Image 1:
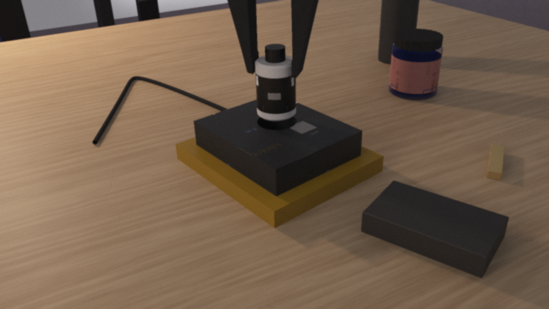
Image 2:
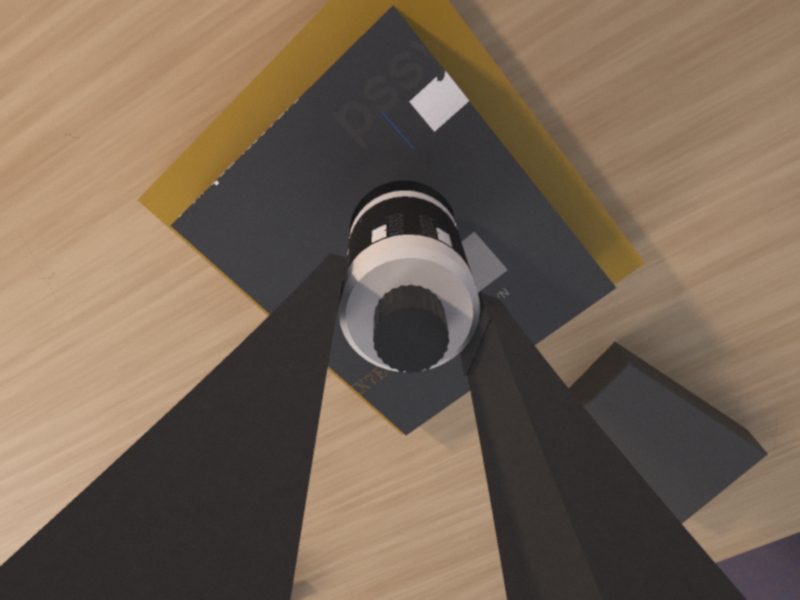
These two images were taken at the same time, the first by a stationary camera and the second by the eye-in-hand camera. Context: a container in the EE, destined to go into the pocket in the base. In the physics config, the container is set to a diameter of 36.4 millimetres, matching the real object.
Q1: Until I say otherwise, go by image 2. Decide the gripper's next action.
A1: It's lined up and straight, so guide it straight in.
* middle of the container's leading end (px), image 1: x=276, y=113
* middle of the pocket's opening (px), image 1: x=276, y=121
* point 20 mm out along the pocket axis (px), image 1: x=276, y=101
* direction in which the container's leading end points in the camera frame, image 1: [0.02, 0.87, 0.49]
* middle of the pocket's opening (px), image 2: x=403, y=233
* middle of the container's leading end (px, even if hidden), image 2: x=404, y=242
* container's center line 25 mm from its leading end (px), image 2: x=406, y=272
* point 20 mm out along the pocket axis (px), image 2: x=404, y=255
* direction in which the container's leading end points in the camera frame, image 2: [-0.02, -0.45, 0.89]
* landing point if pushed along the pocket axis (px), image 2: x=403, y=233
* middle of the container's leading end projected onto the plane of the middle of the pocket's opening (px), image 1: x=276, y=121
